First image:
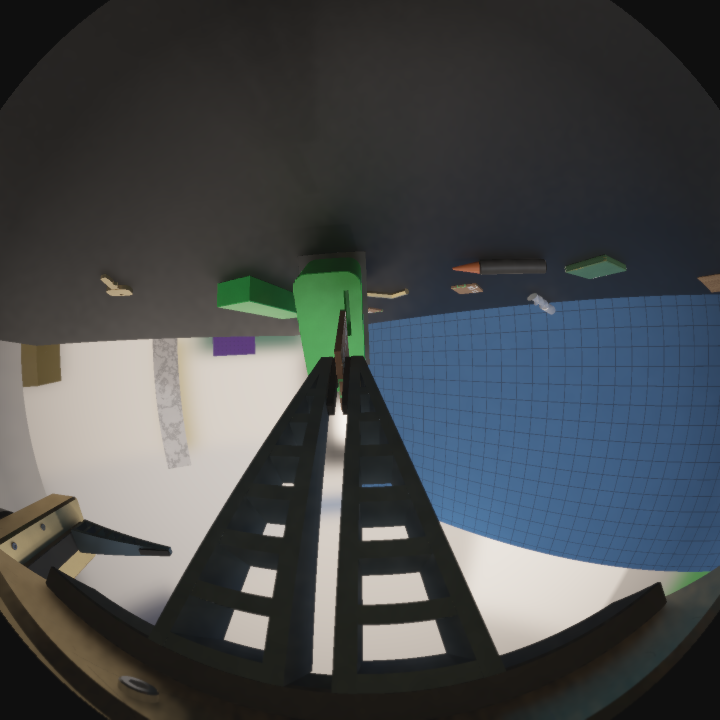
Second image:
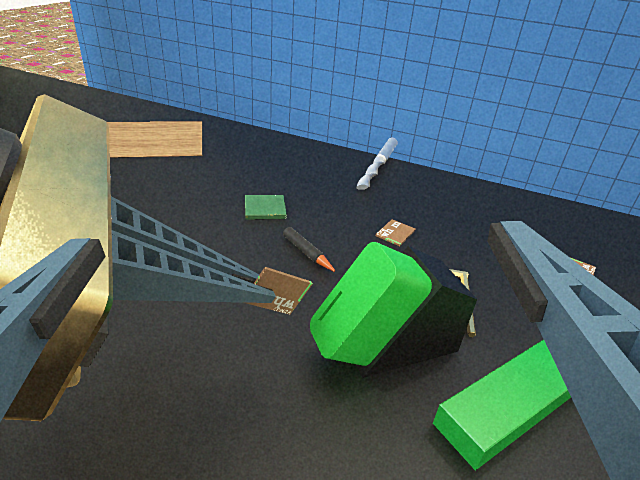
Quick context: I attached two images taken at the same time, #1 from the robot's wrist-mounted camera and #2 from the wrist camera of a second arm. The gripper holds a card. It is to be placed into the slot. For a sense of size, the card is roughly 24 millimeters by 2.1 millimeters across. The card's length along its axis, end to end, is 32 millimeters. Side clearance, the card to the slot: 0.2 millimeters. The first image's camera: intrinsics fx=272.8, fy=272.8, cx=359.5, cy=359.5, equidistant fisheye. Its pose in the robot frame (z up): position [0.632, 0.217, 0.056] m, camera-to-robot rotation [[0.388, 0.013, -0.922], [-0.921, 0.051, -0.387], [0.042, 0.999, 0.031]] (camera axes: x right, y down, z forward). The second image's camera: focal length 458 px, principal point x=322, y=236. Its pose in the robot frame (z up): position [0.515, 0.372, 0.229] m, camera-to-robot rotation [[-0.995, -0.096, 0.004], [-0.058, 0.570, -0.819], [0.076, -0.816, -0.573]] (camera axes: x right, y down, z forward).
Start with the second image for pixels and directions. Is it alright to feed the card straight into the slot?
Yes. It's lined up and straight, so slide it straight in.
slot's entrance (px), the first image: x=347, y=313
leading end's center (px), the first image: x=345, y=335
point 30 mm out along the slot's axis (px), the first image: x=344, y=344
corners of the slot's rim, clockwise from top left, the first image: x=343, y=290, x=348, y=290, x=351, y=335, x=346, y=335
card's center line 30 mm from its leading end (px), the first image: x=341, y=379
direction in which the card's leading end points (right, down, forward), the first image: [0.00, -0.55, 0.83]
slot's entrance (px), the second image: x=330, y=306
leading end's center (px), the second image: x=300, y=298
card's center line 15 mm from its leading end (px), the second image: x=279, y=292
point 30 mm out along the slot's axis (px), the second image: x=290, y=295
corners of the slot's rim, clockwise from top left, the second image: x=340, y=290, x=342, y=293, x=319, y=322, x=318, y=319
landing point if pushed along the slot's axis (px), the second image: x=330, y=306
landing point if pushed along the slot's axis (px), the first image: x=347, y=313
